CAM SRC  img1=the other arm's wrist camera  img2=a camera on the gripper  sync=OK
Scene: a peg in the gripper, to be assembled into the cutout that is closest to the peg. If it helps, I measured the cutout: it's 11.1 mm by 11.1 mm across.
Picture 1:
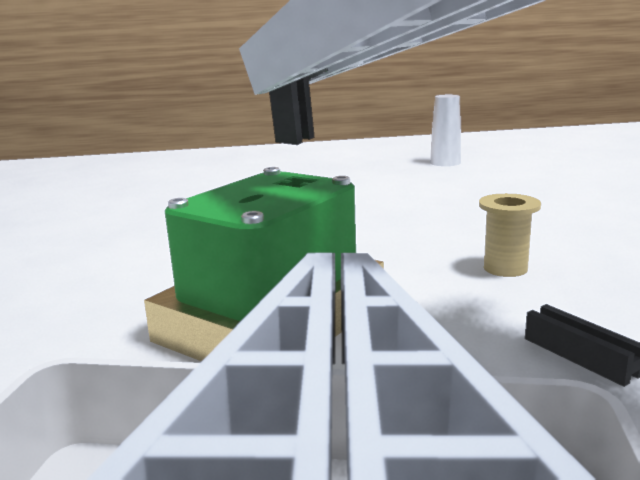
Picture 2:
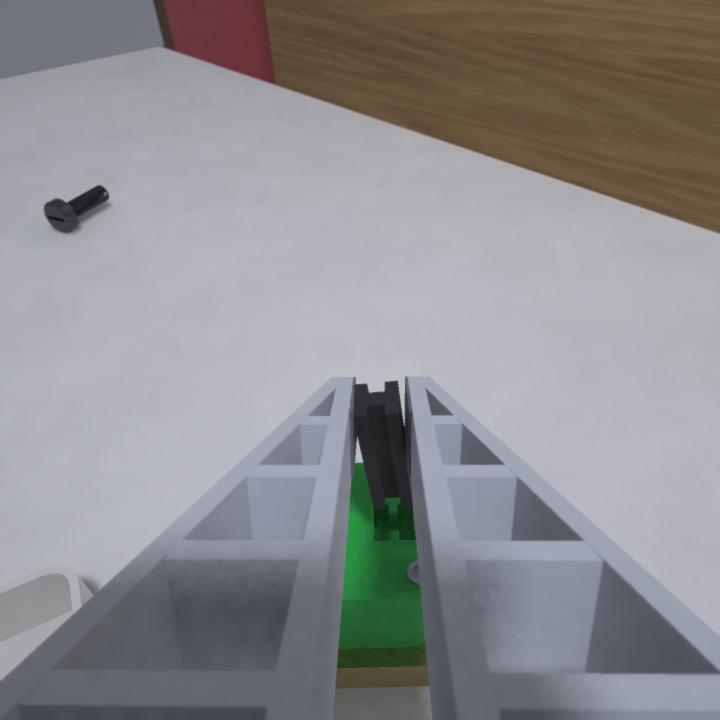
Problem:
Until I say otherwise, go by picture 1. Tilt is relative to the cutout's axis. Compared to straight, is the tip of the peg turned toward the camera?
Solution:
No
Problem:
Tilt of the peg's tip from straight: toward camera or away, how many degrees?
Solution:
Away, 5°
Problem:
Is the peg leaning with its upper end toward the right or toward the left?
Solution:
Its upper end is leaning toward the left.
